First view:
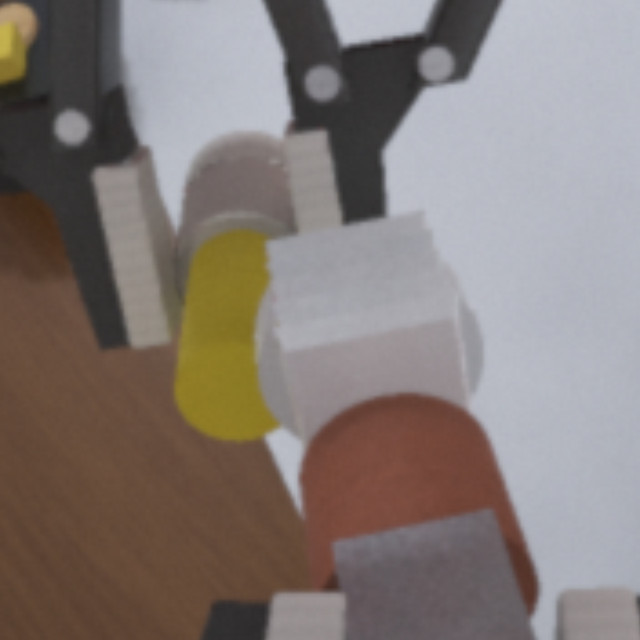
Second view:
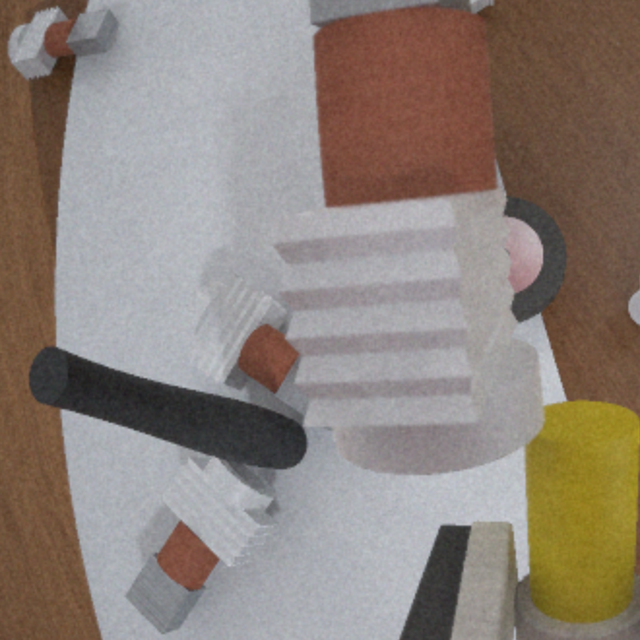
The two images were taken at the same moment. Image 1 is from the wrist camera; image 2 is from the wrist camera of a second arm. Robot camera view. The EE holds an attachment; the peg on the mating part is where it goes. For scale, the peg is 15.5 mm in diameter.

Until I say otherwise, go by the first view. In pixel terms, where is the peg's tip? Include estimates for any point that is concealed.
[236, 393]
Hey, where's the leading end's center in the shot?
[363, 329]
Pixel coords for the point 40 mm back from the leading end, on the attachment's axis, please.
[416, 554]
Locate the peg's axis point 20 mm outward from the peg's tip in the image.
[231, 499]
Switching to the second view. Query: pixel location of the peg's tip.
[581, 420]
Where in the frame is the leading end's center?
[439, 427]
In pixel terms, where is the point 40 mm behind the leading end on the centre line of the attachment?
[403, 91]
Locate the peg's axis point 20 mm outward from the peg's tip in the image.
[581, 270]
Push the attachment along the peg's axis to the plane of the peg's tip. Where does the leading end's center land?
[440, 441]
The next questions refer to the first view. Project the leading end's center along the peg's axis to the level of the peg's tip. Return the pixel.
[362, 320]
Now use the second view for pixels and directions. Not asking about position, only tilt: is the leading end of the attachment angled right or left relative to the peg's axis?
Right
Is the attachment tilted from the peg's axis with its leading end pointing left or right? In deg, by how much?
Right, 4°
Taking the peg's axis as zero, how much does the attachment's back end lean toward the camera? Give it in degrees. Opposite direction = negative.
1
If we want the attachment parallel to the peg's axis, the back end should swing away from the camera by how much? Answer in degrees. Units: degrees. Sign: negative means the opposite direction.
1
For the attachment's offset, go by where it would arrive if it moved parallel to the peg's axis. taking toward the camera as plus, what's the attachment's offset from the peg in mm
+5.7 mm
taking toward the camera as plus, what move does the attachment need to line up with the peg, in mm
-5.7 mm
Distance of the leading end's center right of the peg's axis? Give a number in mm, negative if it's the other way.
-18.2
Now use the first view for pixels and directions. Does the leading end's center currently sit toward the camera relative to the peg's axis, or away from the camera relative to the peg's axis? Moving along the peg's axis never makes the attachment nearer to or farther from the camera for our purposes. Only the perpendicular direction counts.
Toward
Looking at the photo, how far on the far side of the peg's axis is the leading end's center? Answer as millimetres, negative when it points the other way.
-10.6
